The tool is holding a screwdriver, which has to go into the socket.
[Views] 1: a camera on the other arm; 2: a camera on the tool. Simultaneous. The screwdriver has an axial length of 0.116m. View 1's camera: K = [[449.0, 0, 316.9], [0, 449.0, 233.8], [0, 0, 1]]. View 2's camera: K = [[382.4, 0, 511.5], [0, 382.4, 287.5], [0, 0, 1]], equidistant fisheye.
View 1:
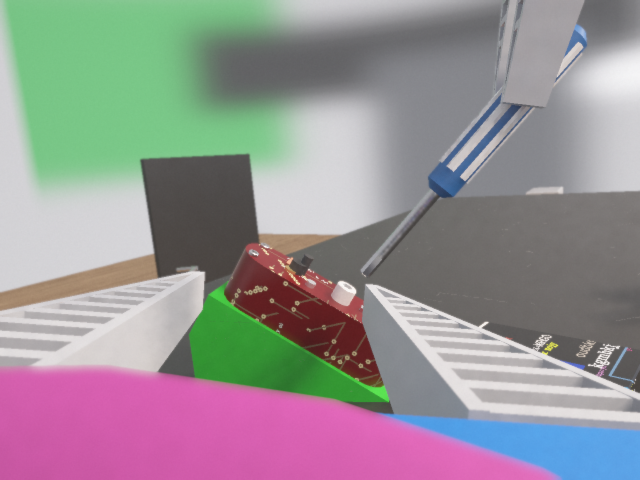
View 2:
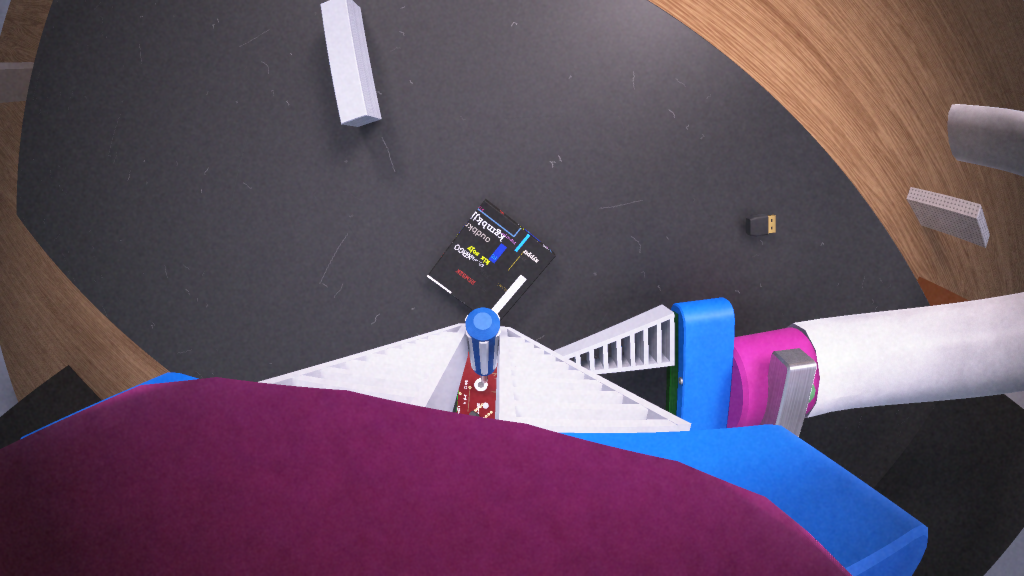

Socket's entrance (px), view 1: [347, 286]
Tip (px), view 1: [364, 274]
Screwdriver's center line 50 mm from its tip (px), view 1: [447, 178]
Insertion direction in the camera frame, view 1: [-0.46, 0.85, 0.24]
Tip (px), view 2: [484, 380]
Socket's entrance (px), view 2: [480, 384]
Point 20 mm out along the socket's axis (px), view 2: [480, 385]
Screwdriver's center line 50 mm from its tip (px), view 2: [483, 362]
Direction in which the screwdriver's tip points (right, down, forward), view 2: [-0.06, 0.41, 0.91]
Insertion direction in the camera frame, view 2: [-0.06, 0.24, 0.97]
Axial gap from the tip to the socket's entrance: 9 mm
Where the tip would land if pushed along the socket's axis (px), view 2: [484, 380]
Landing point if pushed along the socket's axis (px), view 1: [354, 292]

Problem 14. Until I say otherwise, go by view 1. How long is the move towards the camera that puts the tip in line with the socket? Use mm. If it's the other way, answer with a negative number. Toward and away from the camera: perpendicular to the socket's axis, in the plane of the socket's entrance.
-2

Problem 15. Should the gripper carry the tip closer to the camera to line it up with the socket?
No

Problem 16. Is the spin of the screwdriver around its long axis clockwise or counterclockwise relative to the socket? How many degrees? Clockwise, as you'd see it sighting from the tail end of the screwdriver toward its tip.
Unclear from this view: probably between 17 deg clockwise and 16 deg counterclockwise. A closer look or another angle would help.
